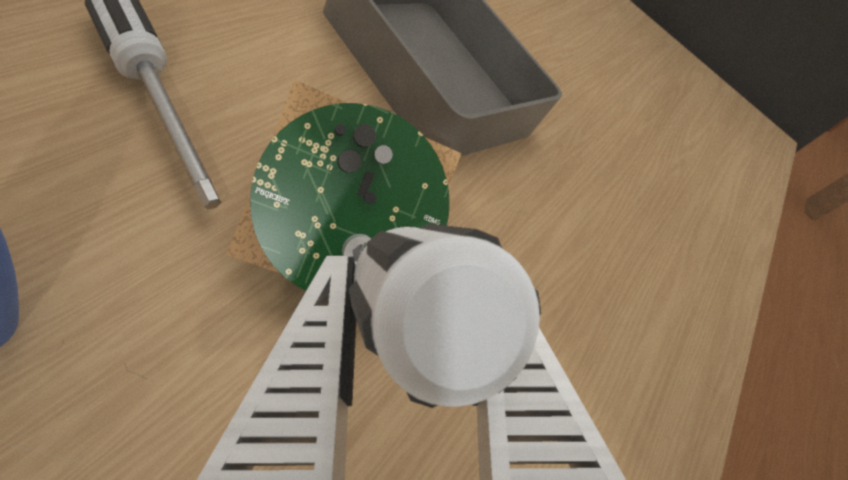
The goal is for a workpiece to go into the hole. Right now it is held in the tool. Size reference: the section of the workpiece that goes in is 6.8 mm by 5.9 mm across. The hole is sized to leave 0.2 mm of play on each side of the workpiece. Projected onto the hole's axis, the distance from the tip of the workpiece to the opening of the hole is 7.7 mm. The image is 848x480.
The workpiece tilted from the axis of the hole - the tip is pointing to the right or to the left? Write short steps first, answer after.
Tip at x=369, y=250
50 mm back along its center line: x=389, y=266
If it were straight, that would be at x=396, y=277
The difference has a component of 6.8 px to the left
At about 4.18 px/mm, that's 6.8 / 4.18 = 1.6 mm
Its rear end leans asin(1.6 / 50) = 2° that way, so its tip points to the right
So: Right
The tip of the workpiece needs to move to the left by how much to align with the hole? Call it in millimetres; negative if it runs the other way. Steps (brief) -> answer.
Tip at x=369, y=250, hole at x=362, y=254
Gap along the axis ≈ 7.7 mm
Pushed straight in, it lands at x=367, y=248
Its miss has a component of 5.2 px to the right
Scale that way ≈ 2.91 px/mm
Offset = 5.2 / 2.91 = 1.8 mm
So: +1.8
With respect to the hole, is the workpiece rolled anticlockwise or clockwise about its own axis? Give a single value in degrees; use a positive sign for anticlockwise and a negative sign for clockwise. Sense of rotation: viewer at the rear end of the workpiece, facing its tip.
+22
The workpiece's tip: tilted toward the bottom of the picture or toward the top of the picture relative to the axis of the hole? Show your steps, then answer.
Tip at x=369, y=250
50 mm back along its center line: x=389, y=266
If it were straight, that would be at x=396, y=277
The difference has a component of 10.7 px toward the top of the picture
At about 4.17 px/mm, that's 10.7 / 4.17 = 2.6 mm
Its rear end leans asin(2.6 / 50) = 3° that way, so its tip points toward the bottom of the picture
So: Down
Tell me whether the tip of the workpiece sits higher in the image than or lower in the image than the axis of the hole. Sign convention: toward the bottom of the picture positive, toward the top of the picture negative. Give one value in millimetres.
-2.0
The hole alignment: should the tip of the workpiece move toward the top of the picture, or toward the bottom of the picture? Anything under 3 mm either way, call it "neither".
neither
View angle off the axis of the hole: 10 deg
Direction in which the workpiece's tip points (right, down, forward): [-0.19, -0.05, 0.98]
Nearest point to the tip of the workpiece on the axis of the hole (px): x=364, y=257
